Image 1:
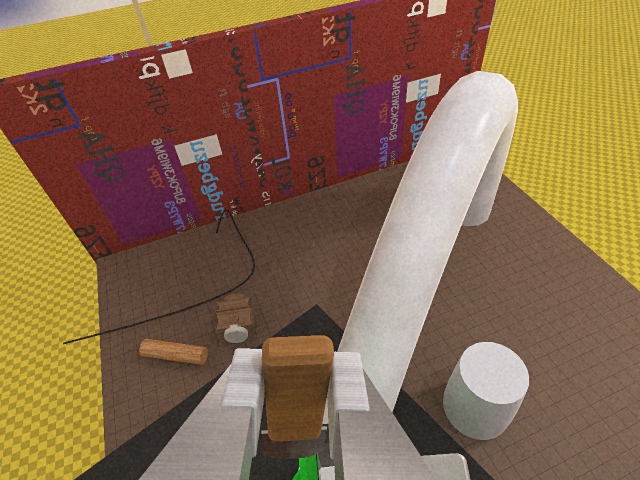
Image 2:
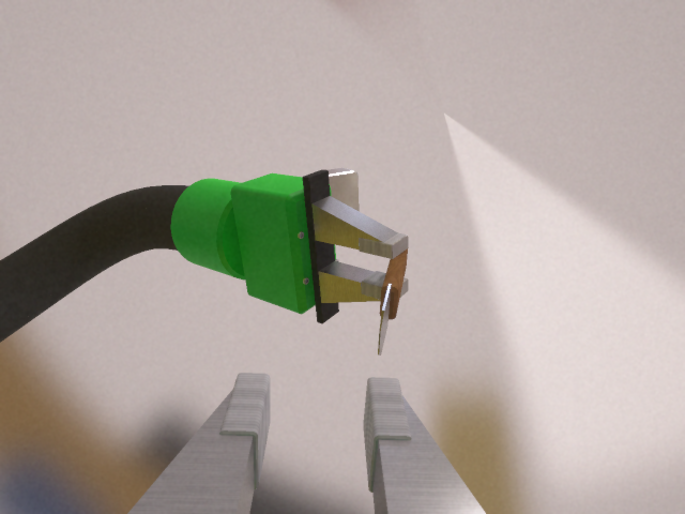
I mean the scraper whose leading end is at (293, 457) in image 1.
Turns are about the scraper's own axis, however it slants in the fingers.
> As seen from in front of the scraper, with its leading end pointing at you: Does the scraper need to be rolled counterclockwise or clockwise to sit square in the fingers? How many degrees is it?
Counterclockwise, 5°

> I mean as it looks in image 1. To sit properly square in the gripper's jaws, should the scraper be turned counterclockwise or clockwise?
Clockwise

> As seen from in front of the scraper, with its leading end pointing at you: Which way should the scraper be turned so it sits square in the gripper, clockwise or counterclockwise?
Counterclockwise

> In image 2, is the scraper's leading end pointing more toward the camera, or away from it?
Toward
